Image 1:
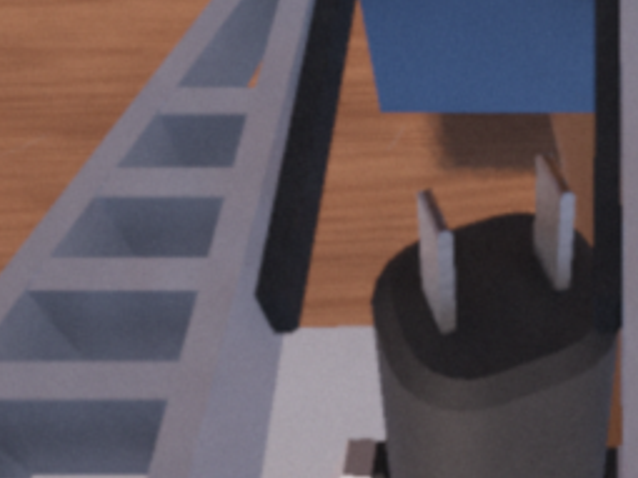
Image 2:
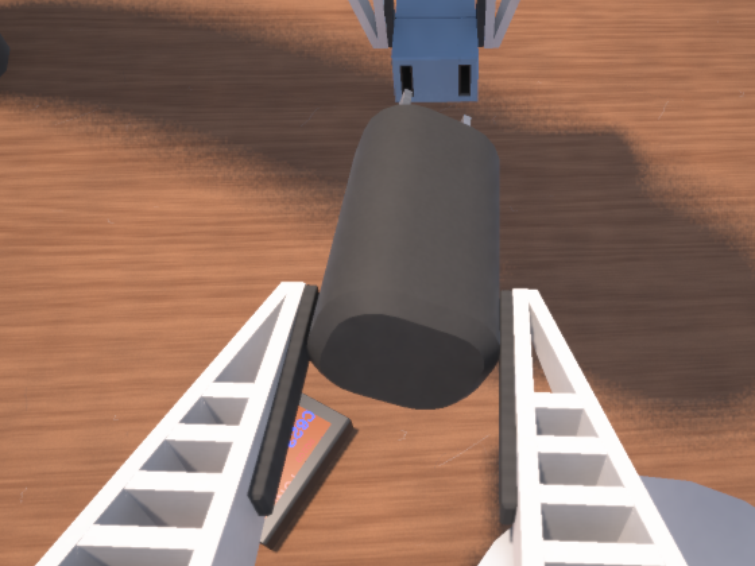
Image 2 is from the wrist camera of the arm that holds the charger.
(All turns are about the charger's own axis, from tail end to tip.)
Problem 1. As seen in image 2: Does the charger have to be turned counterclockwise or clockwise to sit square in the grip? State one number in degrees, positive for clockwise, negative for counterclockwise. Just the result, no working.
-24.4
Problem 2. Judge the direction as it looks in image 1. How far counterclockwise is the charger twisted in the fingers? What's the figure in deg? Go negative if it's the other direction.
24.4
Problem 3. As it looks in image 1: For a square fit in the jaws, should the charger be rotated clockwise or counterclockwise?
Clockwise
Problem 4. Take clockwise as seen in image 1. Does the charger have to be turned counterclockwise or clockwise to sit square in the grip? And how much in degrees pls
Clockwise, 24.4°
